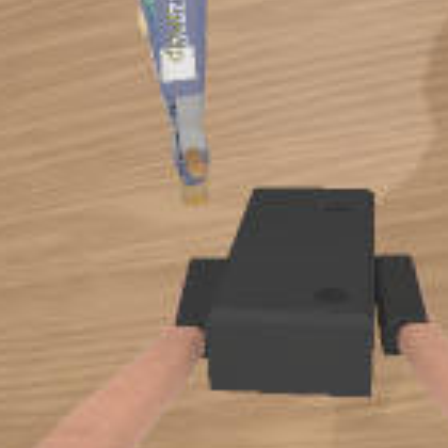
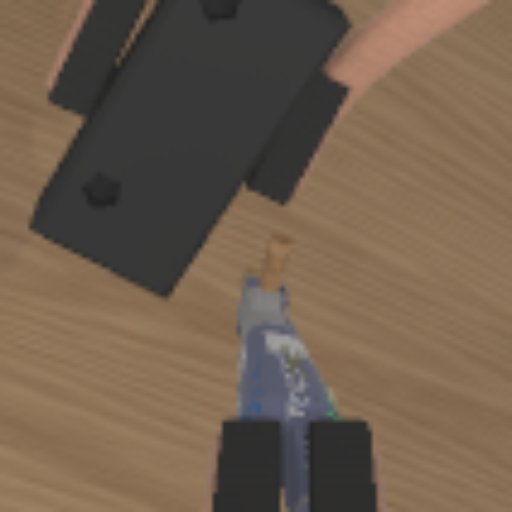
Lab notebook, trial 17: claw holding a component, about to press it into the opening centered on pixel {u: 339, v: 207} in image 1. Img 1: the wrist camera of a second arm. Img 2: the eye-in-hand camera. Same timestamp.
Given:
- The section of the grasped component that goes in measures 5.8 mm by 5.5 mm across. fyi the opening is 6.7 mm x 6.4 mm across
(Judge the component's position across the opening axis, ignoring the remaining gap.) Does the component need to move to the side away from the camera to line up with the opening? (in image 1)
No
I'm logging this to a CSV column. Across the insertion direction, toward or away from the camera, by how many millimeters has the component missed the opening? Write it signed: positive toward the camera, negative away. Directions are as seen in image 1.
-4.6
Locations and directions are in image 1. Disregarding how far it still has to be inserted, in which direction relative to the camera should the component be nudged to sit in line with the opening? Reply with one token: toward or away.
toward
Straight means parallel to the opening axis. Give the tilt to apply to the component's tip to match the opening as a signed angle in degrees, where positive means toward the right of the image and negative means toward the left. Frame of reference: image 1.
-3°
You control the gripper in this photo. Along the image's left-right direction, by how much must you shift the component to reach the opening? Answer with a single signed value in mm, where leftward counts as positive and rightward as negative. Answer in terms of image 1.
-31.5 mm
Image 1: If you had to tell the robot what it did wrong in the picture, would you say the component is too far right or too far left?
I'd say it's too far left.
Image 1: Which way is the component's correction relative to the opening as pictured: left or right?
Right
